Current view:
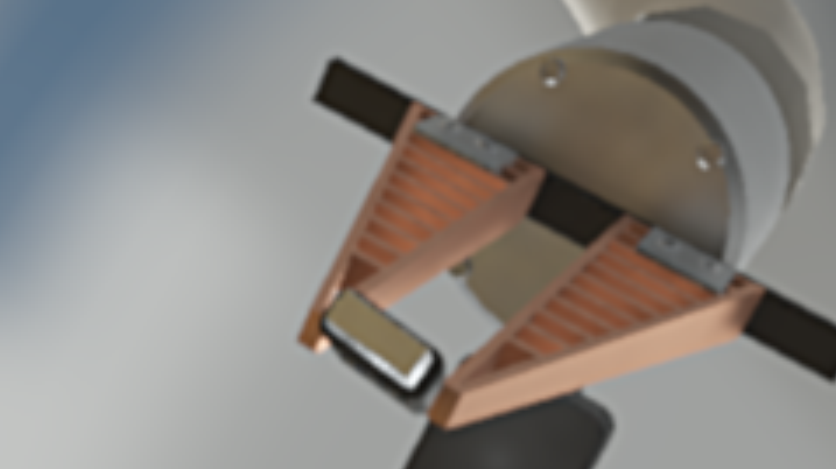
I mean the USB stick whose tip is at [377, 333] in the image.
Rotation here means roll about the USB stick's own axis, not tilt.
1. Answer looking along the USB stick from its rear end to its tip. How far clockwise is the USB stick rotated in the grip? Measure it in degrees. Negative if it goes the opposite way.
-6

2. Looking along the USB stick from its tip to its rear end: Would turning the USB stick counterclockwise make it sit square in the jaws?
yes

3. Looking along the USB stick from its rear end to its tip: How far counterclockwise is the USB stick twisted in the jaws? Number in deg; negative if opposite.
6
